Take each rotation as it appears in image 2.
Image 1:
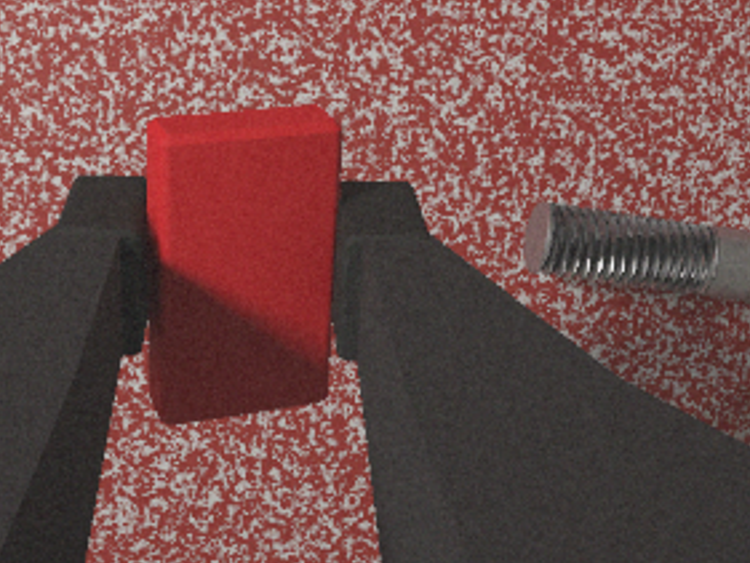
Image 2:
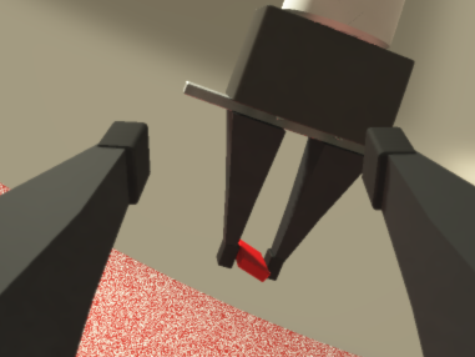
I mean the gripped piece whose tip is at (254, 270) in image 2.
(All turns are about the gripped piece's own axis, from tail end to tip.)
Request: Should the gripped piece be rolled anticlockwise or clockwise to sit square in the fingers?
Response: anticlockwise

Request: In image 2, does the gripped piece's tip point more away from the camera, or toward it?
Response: toward

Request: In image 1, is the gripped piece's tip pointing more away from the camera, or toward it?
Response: away
